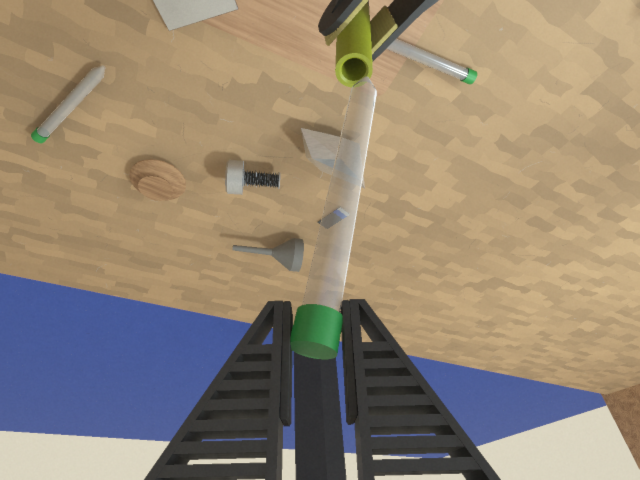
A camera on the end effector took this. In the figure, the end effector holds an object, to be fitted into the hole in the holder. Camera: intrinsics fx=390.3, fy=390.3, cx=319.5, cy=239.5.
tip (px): (366, 79)
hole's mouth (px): (353, 70)
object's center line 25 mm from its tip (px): (356, 127)
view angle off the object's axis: 33 degrees
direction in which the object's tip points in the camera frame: [0.18, -0.81, 0.55]
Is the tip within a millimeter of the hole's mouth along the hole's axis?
no
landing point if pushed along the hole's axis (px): (365, 59)
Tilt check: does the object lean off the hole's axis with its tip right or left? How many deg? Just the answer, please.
8 degrees right
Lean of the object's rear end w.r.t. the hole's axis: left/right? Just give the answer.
left
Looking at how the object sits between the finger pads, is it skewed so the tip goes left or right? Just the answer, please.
right
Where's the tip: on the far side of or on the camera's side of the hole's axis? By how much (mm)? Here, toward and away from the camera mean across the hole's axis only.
4.0 mm to the camera's side
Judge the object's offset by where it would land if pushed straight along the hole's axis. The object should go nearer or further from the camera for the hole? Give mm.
Further, 4.0 mm.
